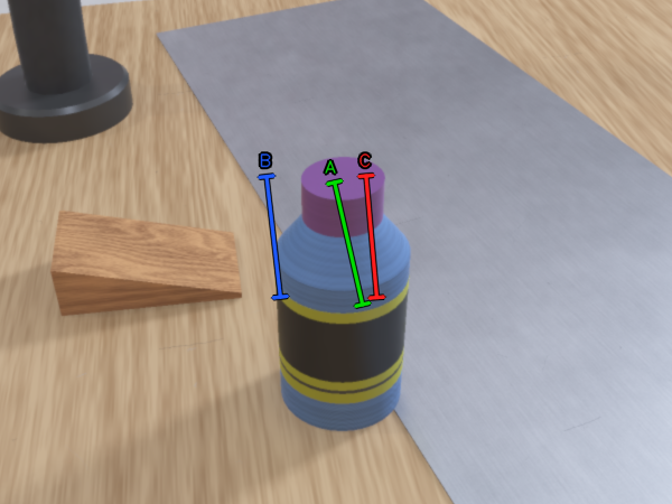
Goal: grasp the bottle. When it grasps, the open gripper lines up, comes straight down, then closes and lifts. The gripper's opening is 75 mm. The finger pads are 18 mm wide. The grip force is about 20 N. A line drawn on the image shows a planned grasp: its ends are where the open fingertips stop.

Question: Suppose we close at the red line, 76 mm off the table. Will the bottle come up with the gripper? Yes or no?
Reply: Yes
